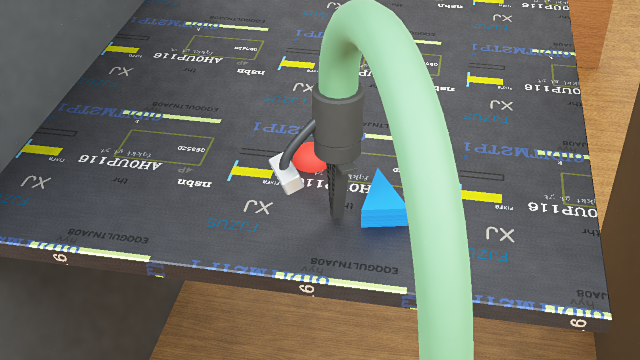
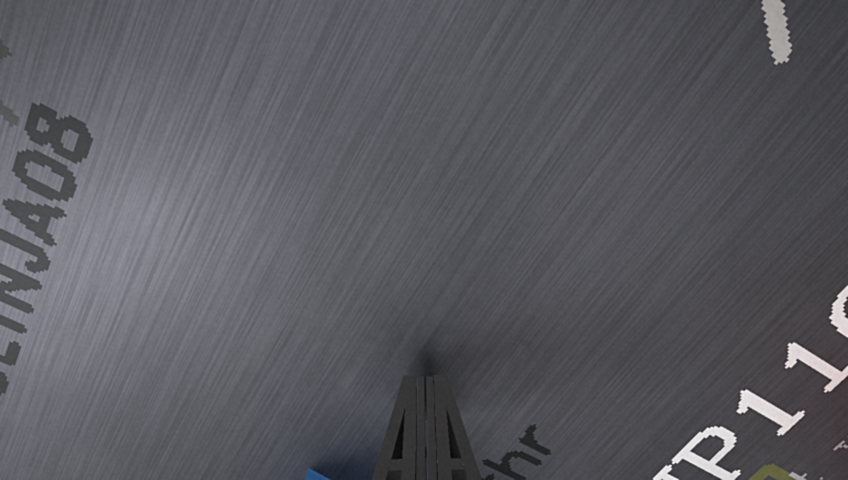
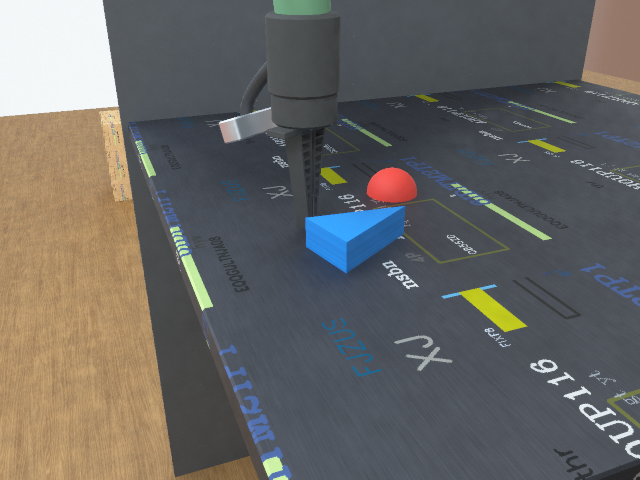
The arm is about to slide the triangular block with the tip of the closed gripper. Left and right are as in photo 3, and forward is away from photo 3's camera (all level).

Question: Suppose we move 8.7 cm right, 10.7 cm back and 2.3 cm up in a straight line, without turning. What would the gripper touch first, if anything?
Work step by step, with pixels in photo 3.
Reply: Path of the gripper's tip: (306, 226) to (403, 252)
Height above the table: 0.5 cm to 2.7 cm
After 3.0 cm, a finger hits the triangular block at (326, 215).
Answer: The triangular block
